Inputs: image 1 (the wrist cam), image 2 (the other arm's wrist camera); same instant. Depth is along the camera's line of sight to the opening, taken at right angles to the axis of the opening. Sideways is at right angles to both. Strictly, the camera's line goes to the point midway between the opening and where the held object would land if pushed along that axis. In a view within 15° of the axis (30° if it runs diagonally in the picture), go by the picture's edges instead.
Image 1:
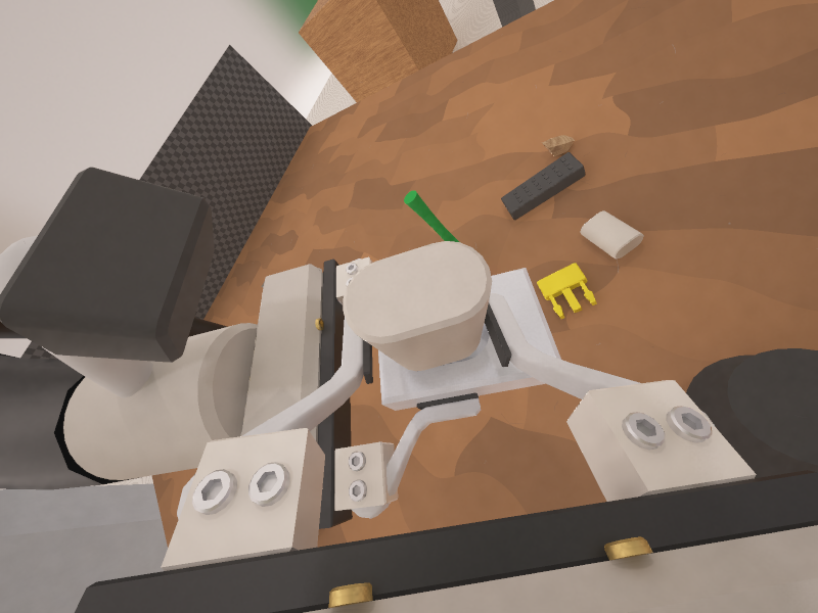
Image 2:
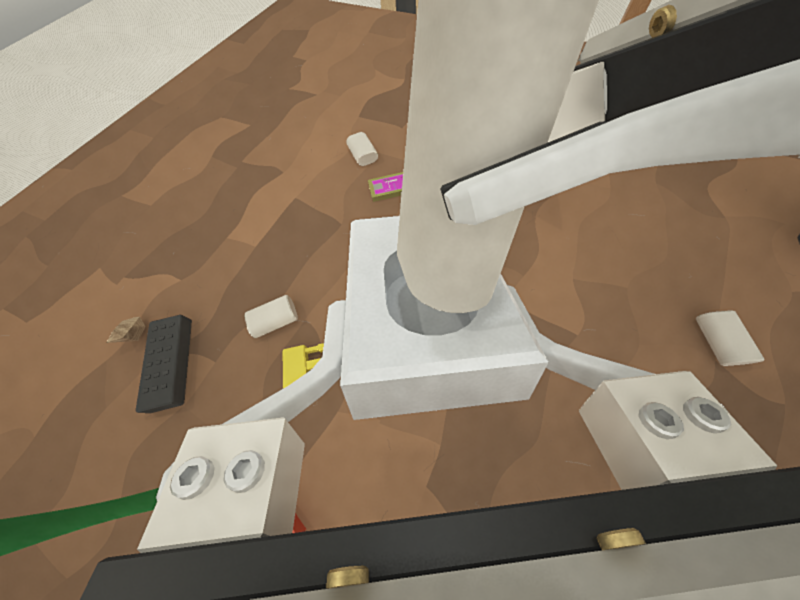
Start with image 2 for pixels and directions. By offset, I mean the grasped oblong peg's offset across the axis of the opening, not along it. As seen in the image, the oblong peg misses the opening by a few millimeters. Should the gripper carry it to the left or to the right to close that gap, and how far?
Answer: To the left, 3 mm

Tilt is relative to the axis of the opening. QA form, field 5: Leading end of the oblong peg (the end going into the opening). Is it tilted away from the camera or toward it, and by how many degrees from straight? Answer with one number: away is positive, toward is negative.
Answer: -6°

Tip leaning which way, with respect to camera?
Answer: Toward the camera.

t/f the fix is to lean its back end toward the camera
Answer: true

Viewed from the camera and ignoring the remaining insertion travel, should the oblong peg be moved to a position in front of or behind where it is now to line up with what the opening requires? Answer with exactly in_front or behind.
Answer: behind

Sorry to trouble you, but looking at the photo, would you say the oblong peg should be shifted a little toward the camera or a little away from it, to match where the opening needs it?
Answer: away

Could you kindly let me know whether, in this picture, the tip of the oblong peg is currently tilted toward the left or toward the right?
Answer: The tip is tilted toward the left.

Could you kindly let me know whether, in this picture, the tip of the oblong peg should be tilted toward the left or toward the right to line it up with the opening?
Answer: The tip should be tilted toward the right.

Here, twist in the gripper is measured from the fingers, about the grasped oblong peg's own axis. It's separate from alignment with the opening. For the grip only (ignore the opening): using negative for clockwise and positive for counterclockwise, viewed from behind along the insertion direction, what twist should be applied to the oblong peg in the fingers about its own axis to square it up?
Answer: -7°

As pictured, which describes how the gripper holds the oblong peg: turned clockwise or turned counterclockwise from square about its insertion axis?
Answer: It's held turned counterclockwise from square.

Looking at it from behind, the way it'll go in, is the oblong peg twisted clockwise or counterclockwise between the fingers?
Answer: counterclockwise

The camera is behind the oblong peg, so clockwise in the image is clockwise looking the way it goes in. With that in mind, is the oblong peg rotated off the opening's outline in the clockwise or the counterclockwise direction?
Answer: It's rotated off in the counterclockwise direction.
